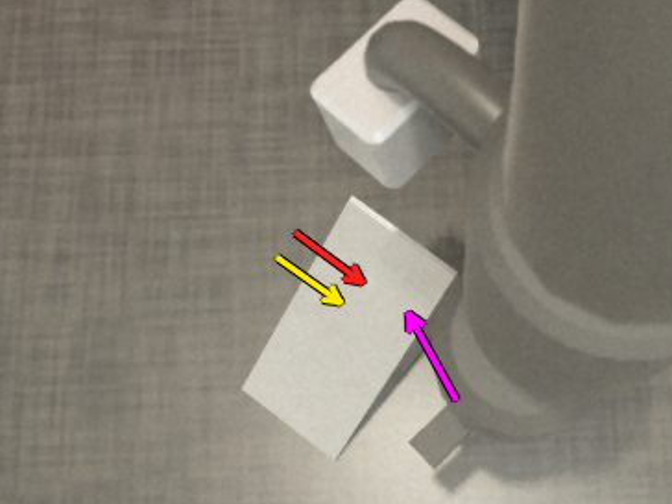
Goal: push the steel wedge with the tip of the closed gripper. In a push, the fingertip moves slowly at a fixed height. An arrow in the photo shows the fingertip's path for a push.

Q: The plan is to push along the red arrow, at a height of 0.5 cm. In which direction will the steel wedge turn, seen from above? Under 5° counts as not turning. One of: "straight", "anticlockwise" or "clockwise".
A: clockwise
